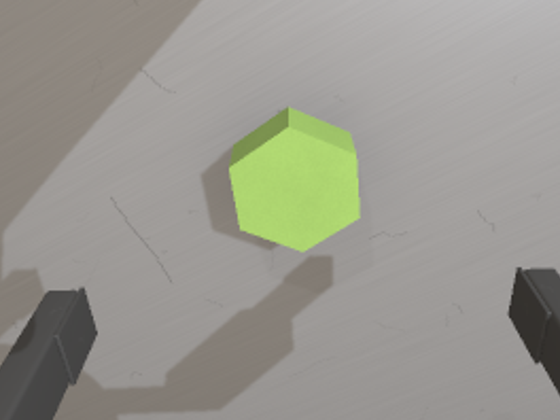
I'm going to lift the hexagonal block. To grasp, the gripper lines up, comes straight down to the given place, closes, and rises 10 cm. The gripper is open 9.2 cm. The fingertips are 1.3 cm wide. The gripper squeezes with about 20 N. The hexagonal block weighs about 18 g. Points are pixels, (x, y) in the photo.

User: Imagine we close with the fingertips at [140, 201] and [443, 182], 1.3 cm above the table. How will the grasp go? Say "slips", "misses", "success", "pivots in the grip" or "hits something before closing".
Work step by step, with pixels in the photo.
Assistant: Way in: clear.
The fingers overlap it by 0.3 cm from their tips.
Width at the pads: 3.6 cm
Once gripped, the pads press on it head-on.
Weight: about 18 g
Center of mass: [295, 180], 0.1 cm horizontally from the middle of where it's gripped
The pads can hold that.
Answer: success
